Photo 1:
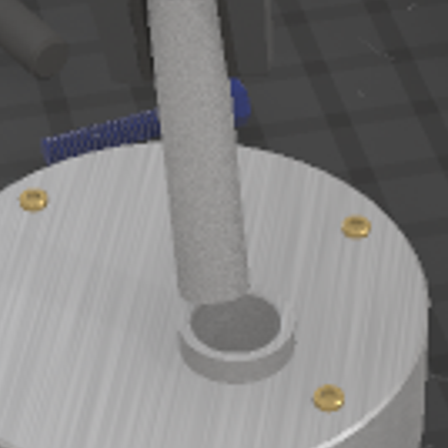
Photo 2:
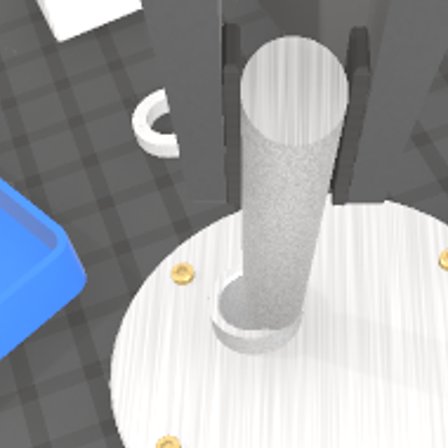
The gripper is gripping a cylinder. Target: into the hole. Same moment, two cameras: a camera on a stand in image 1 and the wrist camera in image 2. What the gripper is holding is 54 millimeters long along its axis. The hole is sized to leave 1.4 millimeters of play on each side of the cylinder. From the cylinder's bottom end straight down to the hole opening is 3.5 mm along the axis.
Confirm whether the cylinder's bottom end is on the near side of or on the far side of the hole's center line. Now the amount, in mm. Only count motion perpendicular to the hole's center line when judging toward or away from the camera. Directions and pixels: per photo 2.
4.2 mm to the near side
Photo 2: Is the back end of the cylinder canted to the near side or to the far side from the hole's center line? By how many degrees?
19 degrees to the near side
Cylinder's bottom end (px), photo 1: [214, 289]
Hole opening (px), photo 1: [236, 320]
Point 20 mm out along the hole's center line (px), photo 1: [235, 232]
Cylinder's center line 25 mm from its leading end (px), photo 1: [200, 153]
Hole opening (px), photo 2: [254, 298]
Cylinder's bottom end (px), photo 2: [273, 299]
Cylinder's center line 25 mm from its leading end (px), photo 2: [280, 232]
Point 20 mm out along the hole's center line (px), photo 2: [242, 218]
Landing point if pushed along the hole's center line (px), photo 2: [274, 311]
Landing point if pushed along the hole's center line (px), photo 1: [214, 304]
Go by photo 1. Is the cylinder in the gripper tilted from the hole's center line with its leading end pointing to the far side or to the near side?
Near side
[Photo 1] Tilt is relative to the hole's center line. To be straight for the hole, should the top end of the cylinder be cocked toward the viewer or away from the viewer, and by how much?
Toward the viewer, 19°
